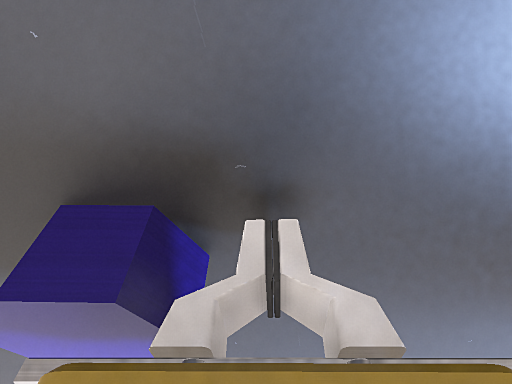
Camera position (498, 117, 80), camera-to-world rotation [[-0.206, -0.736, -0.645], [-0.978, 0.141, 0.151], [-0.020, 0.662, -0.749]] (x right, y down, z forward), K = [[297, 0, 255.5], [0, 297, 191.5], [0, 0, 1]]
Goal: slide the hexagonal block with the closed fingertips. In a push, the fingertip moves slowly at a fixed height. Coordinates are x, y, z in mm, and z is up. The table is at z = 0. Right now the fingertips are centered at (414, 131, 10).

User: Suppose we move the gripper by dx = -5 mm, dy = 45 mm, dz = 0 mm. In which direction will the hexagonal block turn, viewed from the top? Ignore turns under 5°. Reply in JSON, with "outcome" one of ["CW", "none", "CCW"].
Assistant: {"outcome": "none"}

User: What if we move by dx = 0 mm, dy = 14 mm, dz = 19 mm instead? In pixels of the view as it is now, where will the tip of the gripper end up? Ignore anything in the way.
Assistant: (229, 292)
